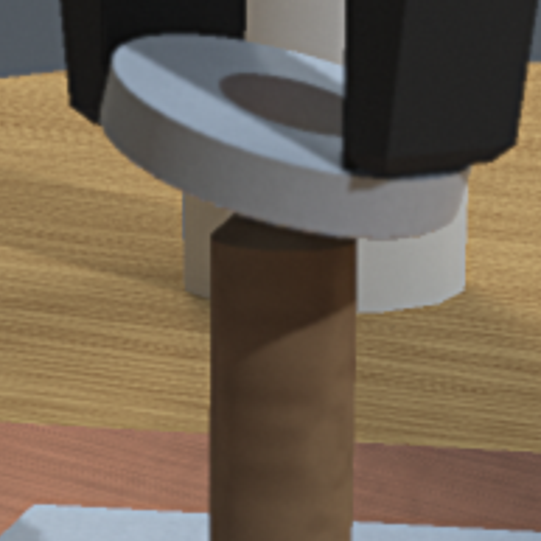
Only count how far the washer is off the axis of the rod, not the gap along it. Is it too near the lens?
Yes

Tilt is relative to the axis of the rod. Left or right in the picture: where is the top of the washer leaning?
Right

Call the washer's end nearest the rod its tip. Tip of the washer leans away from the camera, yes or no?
Yes
